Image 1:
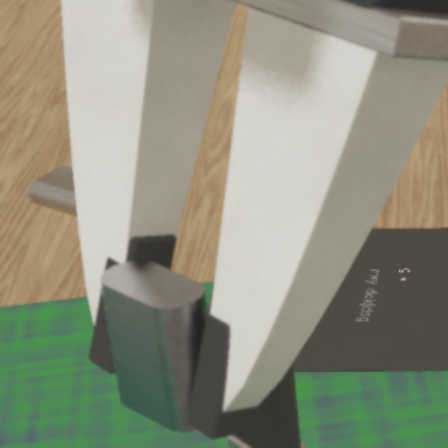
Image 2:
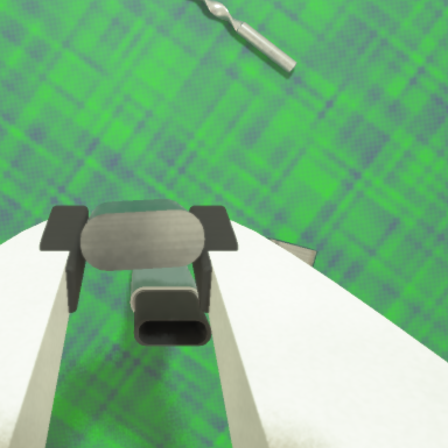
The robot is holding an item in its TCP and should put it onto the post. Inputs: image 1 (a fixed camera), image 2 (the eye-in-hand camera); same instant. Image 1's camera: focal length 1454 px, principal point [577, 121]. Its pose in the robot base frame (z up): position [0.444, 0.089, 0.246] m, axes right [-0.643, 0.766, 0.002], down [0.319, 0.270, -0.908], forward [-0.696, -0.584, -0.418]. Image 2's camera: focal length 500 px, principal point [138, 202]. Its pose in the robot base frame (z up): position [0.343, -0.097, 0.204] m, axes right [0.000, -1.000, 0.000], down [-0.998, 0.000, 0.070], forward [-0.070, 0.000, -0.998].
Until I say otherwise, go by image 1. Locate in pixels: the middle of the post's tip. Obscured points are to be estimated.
[255, 333]

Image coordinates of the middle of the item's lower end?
[170, 406]

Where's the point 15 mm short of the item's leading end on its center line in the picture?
[158, 330]

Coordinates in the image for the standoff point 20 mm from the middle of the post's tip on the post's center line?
[245, 239]

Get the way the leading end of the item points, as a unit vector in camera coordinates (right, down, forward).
[0.02, 0.92, 0.38]

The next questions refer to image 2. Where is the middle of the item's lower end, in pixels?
[137, 222]

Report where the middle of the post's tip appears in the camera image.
[172, 332]

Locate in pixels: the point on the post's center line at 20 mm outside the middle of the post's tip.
[180, 369]

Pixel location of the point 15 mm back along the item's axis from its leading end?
[140, 232]

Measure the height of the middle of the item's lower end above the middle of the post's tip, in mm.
0.5 mm

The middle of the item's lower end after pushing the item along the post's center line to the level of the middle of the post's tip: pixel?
[137, 222]

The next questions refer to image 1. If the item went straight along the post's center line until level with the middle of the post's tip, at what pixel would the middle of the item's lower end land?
[170, 408]

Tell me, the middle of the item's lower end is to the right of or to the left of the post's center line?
Left

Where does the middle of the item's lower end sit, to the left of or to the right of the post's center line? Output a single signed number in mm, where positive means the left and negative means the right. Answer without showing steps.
16.1

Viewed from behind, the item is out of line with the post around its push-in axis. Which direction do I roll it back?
Clockwise

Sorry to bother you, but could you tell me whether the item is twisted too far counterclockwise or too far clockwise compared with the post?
Counterclockwise

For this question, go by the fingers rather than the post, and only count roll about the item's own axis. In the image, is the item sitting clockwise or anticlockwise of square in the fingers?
anticlockwise

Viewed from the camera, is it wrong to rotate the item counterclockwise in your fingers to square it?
Yes

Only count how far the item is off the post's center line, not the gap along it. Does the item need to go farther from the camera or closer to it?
Farther from the camera, by 19.8 mm.

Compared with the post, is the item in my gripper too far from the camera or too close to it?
It's too close to the camera.

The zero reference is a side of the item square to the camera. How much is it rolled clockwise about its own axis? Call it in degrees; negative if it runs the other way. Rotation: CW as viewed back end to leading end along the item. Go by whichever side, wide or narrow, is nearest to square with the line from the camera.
-34

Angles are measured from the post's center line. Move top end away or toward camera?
toward

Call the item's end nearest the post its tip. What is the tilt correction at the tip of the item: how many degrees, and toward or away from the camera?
2° away from the camera
